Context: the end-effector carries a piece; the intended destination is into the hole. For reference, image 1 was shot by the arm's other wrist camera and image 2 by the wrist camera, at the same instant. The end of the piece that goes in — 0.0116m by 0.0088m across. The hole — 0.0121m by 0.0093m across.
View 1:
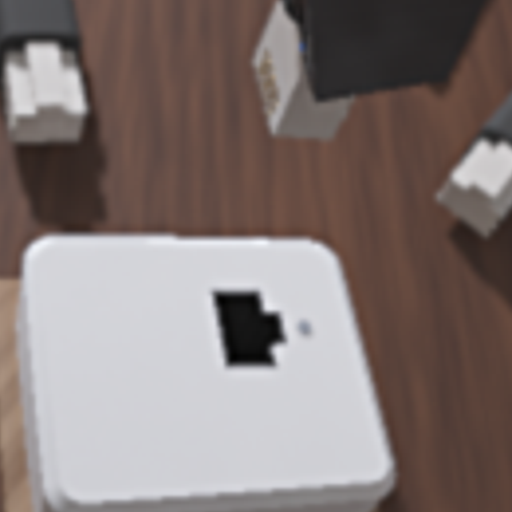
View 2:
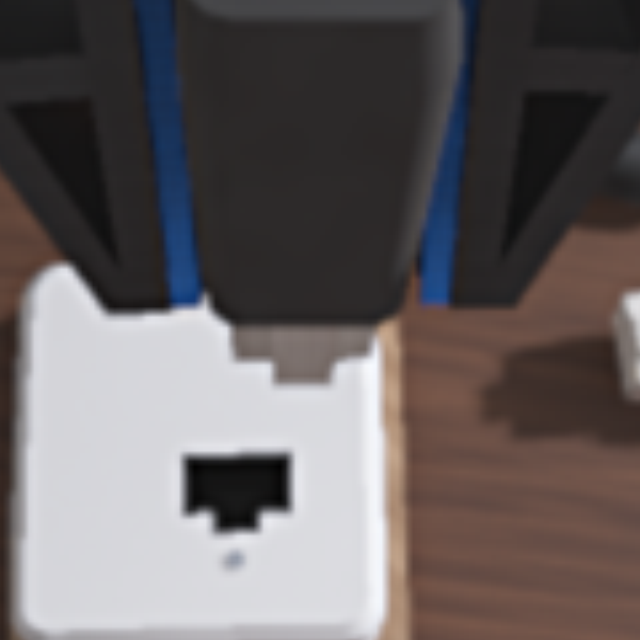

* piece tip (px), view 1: (291, 100)
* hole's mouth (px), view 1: (243, 328)
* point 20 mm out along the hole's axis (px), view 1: (289, 236)
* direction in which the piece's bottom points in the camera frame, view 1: [-0.38, 0.50, 0.78]
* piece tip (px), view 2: (301, 326)
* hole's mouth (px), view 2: (236, 483)
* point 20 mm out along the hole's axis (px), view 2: (224, 422)
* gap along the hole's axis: 35 mm
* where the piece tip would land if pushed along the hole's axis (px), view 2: (303, 453)
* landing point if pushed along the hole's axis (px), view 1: (211, 282)
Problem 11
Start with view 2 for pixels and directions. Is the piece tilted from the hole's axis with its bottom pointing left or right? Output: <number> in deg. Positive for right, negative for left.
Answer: -1
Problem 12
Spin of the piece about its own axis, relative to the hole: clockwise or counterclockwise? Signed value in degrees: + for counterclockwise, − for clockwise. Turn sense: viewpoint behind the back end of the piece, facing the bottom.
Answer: 0
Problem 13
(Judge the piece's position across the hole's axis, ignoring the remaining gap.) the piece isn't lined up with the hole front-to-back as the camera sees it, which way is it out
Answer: back, away from the camera
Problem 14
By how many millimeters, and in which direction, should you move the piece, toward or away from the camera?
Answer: 3 mm toward the camera
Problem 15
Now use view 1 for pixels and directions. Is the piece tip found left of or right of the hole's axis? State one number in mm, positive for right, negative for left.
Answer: -6
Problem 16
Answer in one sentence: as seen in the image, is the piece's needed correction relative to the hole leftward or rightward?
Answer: Its needed correction is rightward.
